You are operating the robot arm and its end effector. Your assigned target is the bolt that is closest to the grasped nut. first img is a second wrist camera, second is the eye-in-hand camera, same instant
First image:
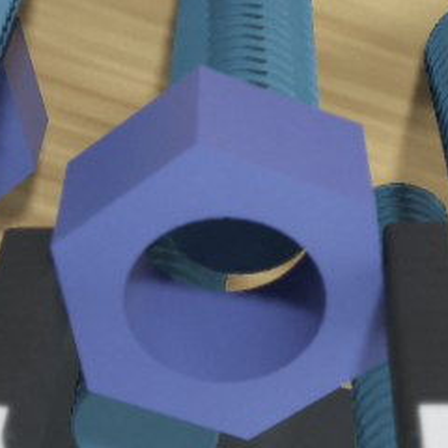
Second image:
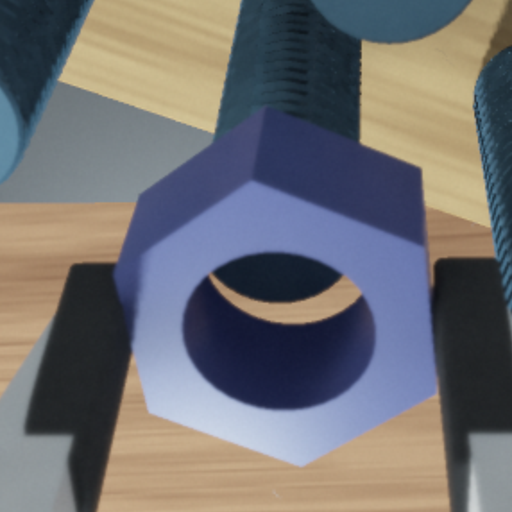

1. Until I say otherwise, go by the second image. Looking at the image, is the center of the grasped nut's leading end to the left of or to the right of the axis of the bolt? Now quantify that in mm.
Right, 2.0 mm
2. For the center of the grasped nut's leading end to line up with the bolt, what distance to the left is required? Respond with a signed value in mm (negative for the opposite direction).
2.0
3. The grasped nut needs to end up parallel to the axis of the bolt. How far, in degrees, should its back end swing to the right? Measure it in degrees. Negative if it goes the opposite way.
1
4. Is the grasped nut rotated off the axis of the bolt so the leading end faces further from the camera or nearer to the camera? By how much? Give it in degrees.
0 degrees
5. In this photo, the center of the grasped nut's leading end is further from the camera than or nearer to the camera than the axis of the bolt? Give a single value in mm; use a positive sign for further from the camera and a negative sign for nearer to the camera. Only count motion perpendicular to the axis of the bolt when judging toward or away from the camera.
0.1
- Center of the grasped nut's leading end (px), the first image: (225, 215)
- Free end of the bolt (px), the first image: (239, 207)
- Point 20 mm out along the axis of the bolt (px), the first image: (237, 291)
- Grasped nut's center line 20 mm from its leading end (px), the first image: (224, 301)
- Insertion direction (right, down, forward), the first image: [0.04, -0.60, 0.80]
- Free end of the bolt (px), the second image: (276, 238)
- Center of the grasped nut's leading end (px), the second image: (289, 250)
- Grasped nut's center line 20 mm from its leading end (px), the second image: (278, 333)
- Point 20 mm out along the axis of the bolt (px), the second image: (267, 319)
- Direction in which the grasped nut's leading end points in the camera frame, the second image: [0.10, -0.60, 0.80]
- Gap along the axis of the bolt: 2.6 mm
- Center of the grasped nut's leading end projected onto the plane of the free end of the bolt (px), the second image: (290, 240)
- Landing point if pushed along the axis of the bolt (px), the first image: (225, 205)
